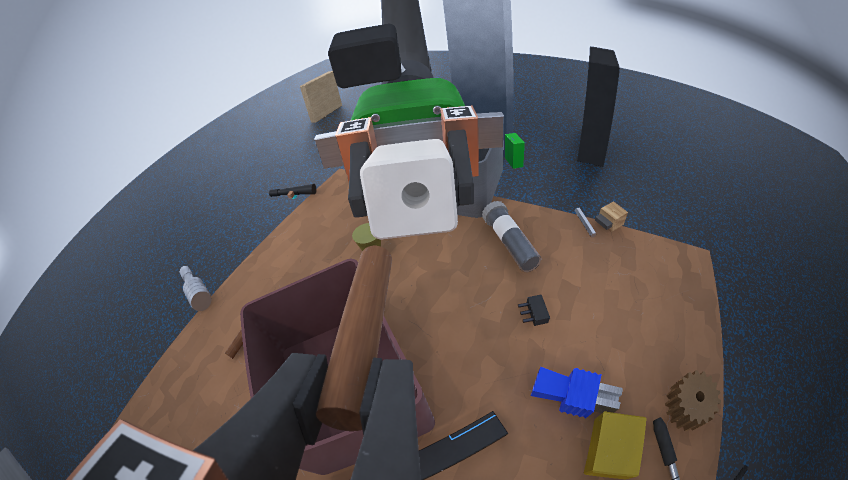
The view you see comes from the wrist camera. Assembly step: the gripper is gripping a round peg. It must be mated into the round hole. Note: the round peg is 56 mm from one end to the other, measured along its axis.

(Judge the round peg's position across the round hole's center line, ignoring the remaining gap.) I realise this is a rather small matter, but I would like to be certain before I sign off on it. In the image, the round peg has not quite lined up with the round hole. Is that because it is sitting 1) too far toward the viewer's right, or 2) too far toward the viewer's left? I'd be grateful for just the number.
2
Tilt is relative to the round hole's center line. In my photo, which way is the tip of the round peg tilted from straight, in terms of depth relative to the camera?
Toward the camera
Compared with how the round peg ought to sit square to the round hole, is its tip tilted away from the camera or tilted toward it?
Toward it
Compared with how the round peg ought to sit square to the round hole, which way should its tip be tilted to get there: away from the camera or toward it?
Away from the camera
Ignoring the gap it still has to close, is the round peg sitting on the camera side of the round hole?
No
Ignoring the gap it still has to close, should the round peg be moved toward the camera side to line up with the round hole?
Yes
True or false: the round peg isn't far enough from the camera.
False
